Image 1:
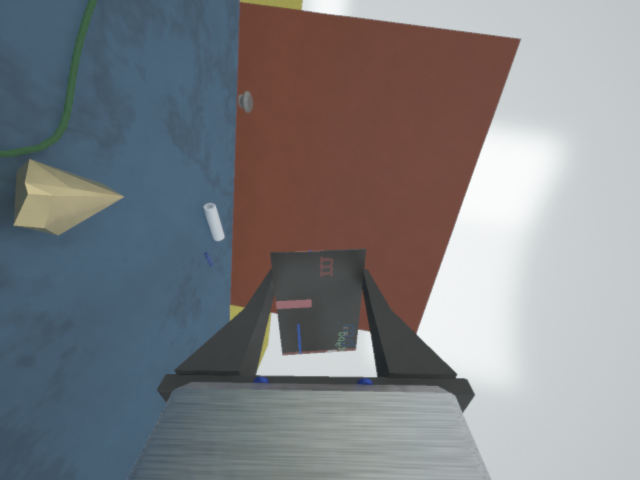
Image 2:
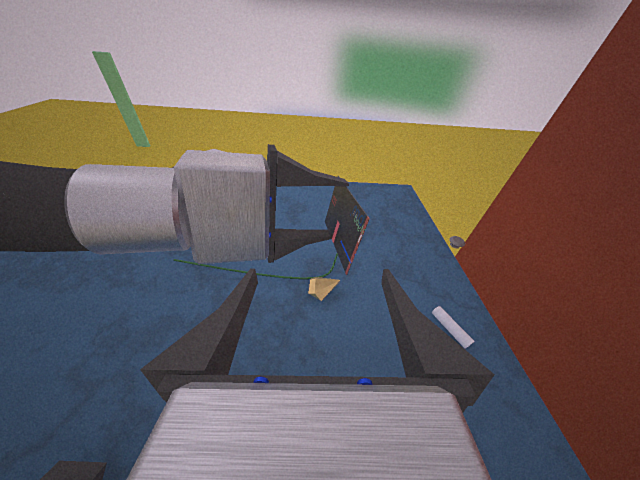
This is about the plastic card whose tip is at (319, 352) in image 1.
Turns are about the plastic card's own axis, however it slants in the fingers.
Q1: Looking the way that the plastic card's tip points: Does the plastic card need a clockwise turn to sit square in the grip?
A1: yes
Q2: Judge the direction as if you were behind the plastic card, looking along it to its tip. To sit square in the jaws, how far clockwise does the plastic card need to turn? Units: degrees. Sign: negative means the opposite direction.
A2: 5
